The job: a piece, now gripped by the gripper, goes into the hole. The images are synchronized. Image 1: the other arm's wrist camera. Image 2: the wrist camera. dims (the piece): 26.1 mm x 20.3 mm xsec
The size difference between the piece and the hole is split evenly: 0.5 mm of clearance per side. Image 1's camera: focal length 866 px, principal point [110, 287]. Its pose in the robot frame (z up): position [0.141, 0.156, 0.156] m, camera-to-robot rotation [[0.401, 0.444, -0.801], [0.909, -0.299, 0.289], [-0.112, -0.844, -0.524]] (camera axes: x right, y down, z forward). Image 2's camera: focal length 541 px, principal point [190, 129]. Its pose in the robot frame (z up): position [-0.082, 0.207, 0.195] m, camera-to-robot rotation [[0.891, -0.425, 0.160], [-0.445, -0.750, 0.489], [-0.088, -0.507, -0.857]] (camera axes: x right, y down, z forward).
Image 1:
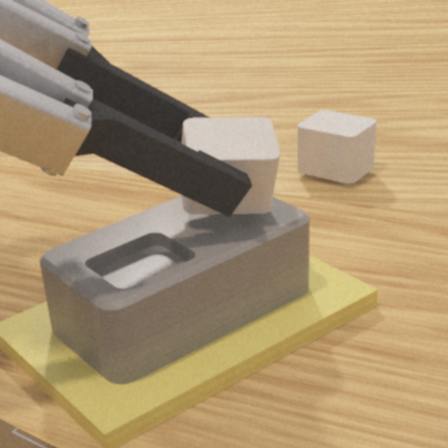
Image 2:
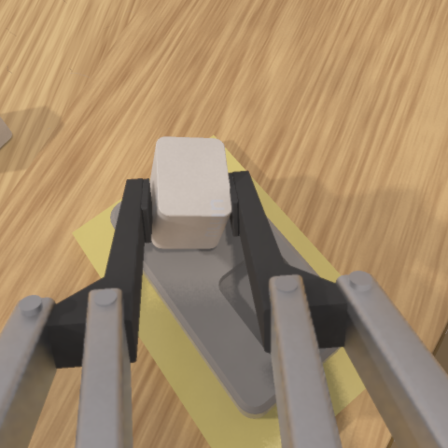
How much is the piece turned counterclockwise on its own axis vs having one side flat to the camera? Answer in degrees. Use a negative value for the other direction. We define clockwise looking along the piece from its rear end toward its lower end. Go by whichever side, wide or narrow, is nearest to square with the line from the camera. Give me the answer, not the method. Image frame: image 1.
11

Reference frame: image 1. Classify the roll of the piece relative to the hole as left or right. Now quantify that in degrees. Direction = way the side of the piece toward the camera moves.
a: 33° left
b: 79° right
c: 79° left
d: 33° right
a

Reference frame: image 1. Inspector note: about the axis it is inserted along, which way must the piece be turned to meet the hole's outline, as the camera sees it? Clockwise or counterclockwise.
counterclockwise

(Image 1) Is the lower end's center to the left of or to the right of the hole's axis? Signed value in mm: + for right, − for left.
26.0

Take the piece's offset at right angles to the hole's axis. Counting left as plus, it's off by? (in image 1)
-26.0 mm

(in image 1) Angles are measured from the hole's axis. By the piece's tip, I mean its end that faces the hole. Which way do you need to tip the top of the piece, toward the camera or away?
away

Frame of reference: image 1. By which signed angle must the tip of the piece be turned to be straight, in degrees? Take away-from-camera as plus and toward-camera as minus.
-14°

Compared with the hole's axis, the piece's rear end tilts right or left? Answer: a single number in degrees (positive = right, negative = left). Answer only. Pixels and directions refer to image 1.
7

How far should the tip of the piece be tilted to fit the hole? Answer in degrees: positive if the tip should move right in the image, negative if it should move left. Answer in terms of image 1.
+7°

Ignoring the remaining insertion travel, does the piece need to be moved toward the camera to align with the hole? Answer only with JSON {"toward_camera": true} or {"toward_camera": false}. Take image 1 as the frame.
{"toward_camera": true}

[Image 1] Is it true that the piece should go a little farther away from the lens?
No

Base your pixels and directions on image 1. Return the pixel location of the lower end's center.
[224, 192]

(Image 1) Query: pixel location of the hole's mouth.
[139, 258]

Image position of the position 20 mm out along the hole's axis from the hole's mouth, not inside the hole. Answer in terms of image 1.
[133, 195]

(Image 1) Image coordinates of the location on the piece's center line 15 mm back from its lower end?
[229, 152]

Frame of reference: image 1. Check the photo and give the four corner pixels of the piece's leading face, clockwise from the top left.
[178, 172], [261, 171], [272, 214], [183, 215]

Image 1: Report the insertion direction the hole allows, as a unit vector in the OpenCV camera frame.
[0.11, 0.84, 0.52]

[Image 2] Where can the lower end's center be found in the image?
[183, 209]

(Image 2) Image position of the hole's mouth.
[271, 297]

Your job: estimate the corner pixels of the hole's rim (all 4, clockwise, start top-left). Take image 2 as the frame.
[213, 282], [268, 240], [331, 312], [273, 361]

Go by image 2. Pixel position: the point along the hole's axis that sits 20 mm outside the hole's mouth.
[274, 278]

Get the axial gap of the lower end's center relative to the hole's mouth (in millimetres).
6.3 mm

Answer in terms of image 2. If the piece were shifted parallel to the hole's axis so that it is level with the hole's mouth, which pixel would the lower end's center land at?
[185, 217]

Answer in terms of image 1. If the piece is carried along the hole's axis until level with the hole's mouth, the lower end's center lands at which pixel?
[224, 211]

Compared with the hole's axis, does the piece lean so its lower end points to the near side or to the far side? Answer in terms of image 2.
near side

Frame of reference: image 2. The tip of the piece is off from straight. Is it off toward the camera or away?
toward

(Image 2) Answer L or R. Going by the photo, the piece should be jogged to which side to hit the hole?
R
